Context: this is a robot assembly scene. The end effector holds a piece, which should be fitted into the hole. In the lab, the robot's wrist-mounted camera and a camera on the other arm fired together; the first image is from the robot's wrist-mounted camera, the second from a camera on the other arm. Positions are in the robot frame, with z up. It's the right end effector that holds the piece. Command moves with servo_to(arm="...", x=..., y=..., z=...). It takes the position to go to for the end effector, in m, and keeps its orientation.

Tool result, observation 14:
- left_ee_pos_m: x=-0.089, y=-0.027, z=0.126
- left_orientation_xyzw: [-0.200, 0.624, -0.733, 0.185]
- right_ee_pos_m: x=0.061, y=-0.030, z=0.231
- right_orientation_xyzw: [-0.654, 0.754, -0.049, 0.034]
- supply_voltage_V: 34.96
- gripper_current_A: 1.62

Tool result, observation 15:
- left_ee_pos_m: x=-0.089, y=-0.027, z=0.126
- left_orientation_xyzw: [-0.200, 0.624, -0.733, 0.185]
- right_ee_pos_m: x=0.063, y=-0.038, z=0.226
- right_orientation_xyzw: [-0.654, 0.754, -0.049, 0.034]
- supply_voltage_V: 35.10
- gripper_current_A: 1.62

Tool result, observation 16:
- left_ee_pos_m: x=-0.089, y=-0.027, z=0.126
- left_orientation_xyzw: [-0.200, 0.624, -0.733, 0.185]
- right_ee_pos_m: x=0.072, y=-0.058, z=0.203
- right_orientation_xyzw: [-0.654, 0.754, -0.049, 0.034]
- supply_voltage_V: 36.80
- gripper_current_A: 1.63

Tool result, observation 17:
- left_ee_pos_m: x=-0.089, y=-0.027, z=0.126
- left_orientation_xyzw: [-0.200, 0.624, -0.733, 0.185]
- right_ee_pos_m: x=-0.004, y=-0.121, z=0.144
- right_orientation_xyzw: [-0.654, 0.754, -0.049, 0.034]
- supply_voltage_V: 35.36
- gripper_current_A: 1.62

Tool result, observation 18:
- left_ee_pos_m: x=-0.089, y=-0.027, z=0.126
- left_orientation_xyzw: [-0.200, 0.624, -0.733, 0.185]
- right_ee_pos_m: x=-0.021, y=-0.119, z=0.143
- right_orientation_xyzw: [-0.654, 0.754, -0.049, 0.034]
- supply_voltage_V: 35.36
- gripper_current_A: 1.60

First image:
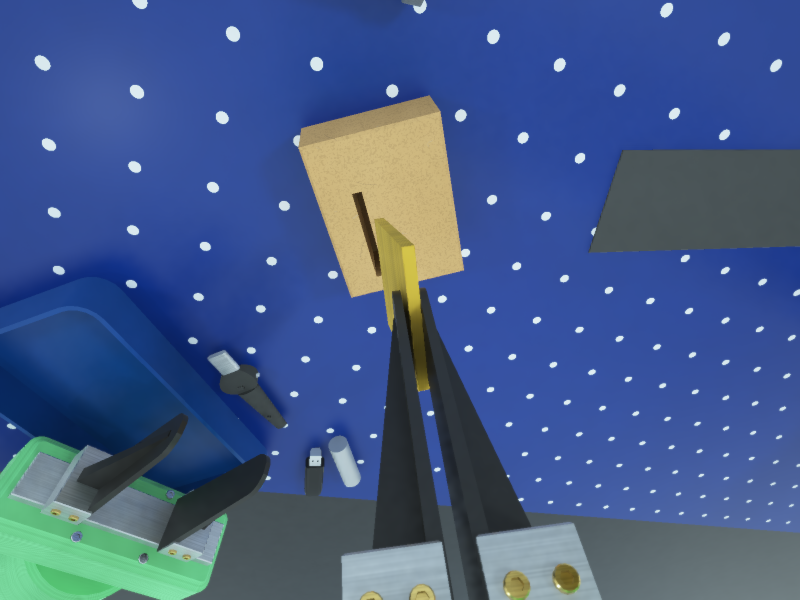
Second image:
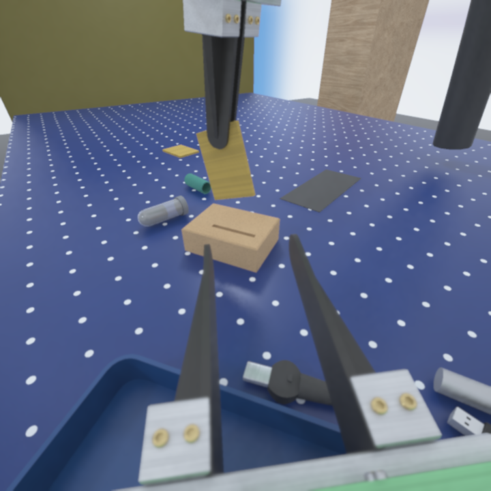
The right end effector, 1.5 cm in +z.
servo_to(arm="right", x=-0.021, y=-0.119, z=0.158)
